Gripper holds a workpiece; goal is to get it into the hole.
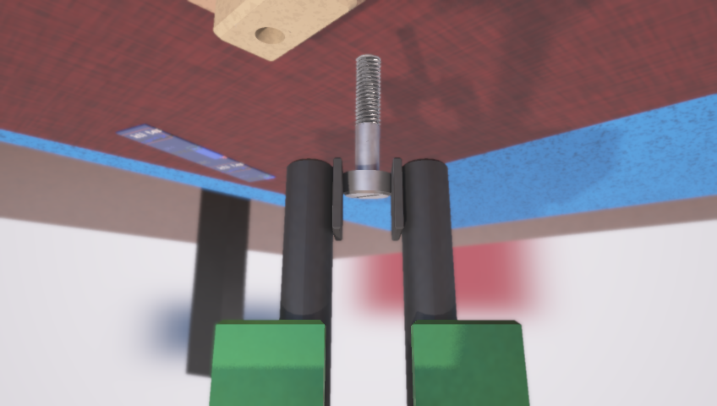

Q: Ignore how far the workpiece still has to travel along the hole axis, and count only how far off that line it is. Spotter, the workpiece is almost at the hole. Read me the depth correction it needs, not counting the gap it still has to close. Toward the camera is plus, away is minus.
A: -5.4 mm

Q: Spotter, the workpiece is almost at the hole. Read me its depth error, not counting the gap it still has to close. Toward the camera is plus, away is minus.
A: +5.4 mm

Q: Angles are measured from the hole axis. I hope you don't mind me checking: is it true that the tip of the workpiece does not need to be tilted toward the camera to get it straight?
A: Yes

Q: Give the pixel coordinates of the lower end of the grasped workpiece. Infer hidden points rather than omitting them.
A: [368, 58]

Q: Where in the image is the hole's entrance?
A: [269, 35]

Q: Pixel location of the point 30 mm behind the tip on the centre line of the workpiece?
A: [367, 181]

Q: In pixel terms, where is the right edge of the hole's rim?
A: [284, 36]

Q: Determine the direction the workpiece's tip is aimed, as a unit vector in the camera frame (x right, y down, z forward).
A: [0.01, -0.99, 0.11]

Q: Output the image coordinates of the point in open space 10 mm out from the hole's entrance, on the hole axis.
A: [268, 71]

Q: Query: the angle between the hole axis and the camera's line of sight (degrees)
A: 58°

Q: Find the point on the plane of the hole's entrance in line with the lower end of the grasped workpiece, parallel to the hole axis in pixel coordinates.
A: [368, 29]

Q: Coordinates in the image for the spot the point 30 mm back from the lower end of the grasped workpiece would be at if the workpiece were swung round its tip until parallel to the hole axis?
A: [368, 177]

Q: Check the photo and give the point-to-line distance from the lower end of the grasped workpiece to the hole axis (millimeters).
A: 25.0 mm
